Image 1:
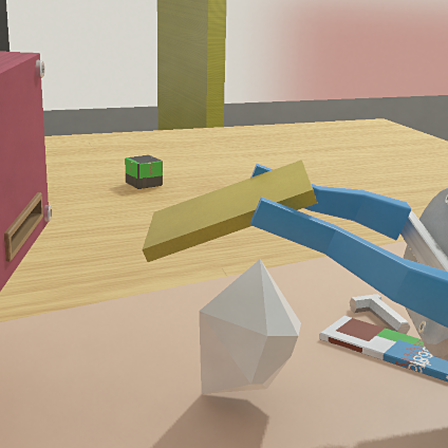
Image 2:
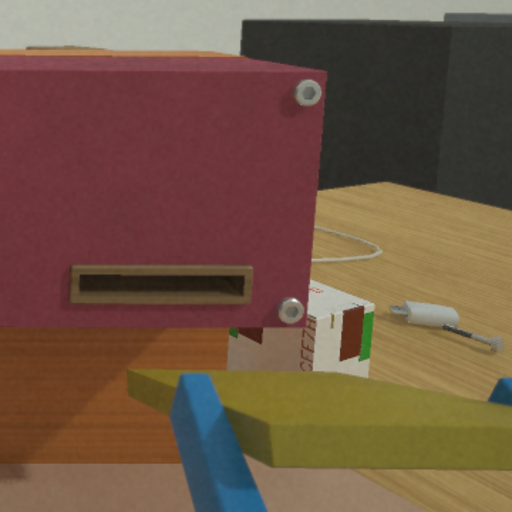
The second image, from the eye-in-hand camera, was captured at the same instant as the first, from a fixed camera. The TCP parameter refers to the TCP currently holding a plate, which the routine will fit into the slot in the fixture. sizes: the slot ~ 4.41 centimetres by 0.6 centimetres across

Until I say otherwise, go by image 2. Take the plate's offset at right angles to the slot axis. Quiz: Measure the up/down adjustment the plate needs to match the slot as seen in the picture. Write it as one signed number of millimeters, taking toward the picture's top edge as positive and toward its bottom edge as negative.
+3.0 mm
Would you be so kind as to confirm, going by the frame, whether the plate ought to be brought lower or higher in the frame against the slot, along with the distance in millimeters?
Higher, 3.0 mm
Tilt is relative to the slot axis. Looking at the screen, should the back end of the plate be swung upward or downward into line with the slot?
downward
